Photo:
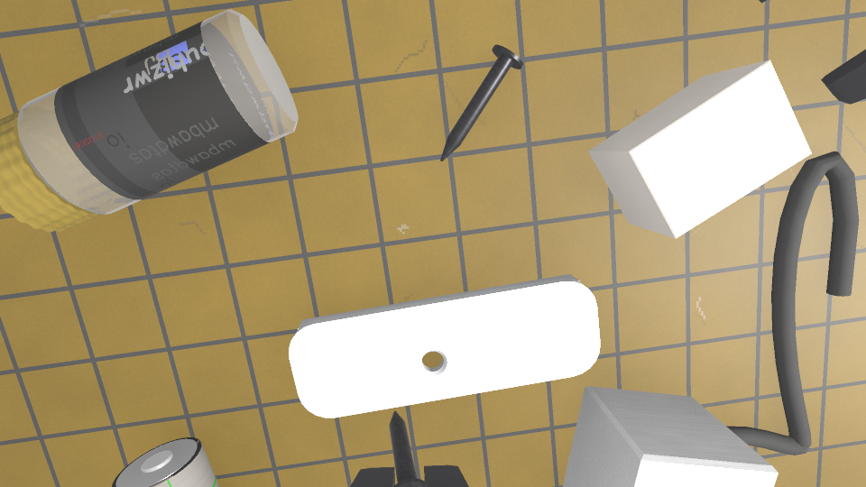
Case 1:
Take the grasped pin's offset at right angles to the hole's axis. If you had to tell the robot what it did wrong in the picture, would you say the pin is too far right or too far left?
I'd say it's too far left.
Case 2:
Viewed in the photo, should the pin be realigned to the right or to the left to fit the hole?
Right
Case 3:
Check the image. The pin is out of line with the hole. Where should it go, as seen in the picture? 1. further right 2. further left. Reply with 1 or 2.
1
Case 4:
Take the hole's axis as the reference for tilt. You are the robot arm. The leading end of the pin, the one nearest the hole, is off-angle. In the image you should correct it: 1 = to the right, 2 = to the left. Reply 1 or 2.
1
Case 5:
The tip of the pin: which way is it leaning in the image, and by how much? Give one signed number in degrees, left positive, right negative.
6°
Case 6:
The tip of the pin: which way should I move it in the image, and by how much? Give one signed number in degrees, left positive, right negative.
-6°
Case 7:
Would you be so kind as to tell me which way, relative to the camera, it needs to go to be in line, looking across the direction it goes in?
Toward the camera
